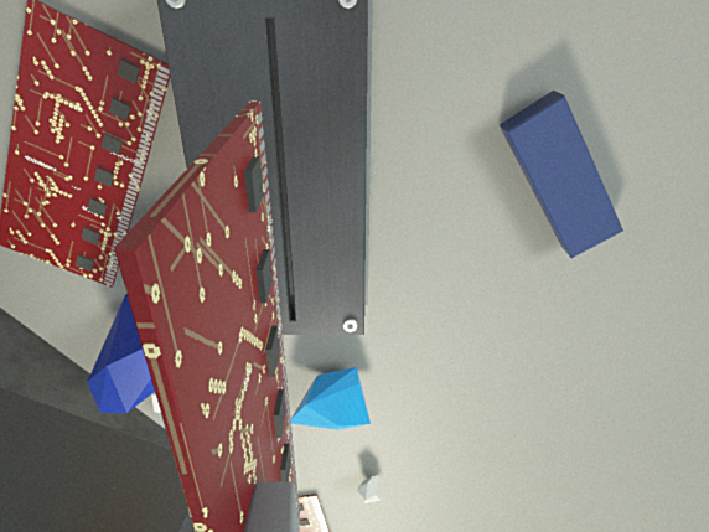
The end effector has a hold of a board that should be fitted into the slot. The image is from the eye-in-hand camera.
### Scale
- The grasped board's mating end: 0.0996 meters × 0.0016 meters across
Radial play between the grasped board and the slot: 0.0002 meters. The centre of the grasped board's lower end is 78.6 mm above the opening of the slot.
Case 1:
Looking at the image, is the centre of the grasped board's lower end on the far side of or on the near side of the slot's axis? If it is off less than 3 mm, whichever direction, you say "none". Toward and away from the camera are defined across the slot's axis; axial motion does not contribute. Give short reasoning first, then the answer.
Leading end at (281, 364), slot at (282, 193)
Gap along the axis ≈ 78.6 mm
Pushed straight in, it lands at (311, 216)
Its miss has a component of 13.5 px to the far side
Scale that way ≈ 2.84 px/mm
Offset = 13.5 / 2.84 = 4.8 mm
=> Far side

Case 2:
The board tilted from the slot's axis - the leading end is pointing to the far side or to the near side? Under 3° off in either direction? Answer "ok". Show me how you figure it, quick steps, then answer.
Leading end at (281, 364)
20 mm back along its center line: (266, 442)
If it were straight, that would be at (266, 440)
The difference has a component of 1.4 px to the far side
At about 4.28 px/mm, that's 1.4 / 4.28 = 0.3 mm
Its tail end leans asin(0.3 / 20) = 1° that way, so its leading end points to the near side
=> ok

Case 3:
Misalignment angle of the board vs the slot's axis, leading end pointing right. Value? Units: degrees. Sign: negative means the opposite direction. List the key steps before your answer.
Leading end at (281, 364)
20 mm back along its center line: (266, 442)
If it were straight, that would be at (266, 440)
The difference has a component of 0.7 px right
At about 6.06 px/mm, that's 0.7 / 6.06 = 0.1 mm
Its tail end leans asin(0.1 / 20) = 0° that way
=> 0

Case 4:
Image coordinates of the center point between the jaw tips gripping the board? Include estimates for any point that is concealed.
(254, 502)

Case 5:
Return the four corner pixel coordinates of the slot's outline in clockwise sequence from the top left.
(265, 27), (273, 27), (295, 316), (289, 316)

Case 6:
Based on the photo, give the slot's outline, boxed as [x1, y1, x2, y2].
[265, 27, 295, 316]

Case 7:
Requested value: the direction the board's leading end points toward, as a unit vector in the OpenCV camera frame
[0.00, -0.53, 0.85]
